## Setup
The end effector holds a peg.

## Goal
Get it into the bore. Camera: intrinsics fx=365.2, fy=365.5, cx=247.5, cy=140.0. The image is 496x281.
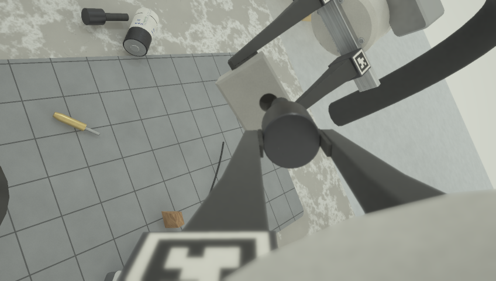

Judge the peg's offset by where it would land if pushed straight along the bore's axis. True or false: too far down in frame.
False
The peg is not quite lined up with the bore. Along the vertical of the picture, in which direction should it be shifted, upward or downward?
Downward
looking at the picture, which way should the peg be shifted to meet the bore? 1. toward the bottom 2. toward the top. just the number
1
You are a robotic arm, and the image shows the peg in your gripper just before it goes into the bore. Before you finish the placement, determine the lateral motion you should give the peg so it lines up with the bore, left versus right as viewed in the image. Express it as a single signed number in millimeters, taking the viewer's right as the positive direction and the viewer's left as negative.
-5.2 mm
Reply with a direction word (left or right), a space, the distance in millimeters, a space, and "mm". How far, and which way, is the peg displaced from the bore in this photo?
right 5.2 mm
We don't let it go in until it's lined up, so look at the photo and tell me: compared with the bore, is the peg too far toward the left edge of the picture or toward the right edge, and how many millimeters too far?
Toward the right edge, 5.2 mm
